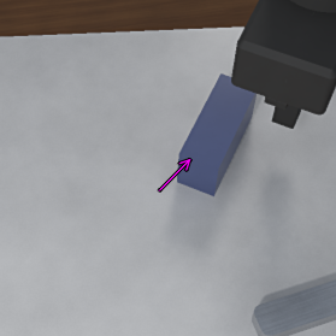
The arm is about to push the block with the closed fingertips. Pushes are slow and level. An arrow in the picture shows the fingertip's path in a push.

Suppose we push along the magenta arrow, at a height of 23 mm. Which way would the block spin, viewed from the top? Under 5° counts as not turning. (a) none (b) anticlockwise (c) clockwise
a
